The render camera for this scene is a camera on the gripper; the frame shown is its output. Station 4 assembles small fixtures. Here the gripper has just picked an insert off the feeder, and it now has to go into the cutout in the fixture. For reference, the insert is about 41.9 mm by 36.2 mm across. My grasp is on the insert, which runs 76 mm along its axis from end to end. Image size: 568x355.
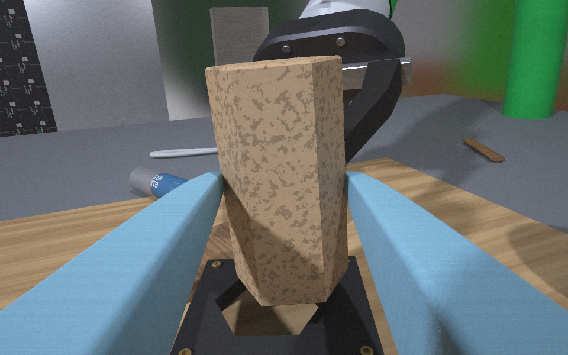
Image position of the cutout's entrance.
(269, 299)
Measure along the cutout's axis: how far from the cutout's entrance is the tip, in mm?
10 mm
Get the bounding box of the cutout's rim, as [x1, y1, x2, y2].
[217, 270, 322, 336]
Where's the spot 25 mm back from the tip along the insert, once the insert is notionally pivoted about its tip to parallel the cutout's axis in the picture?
(290, 212)
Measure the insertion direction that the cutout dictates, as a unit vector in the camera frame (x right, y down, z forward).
[0.04, 0.94, 0.34]
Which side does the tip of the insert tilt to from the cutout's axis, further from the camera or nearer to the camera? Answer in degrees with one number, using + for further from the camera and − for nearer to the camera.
0
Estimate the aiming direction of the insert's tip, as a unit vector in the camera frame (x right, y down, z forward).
[0.09, 0.94, 0.34]
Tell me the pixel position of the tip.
(292, 273)
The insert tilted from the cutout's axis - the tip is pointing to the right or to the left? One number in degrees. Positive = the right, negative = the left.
3
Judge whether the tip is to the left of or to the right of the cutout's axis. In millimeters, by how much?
9 mm right
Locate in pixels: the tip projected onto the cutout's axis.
(268, 276)
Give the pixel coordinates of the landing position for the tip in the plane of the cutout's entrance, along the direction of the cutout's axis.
(293, 295)
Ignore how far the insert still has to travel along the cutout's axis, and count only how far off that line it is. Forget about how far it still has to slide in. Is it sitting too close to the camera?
No
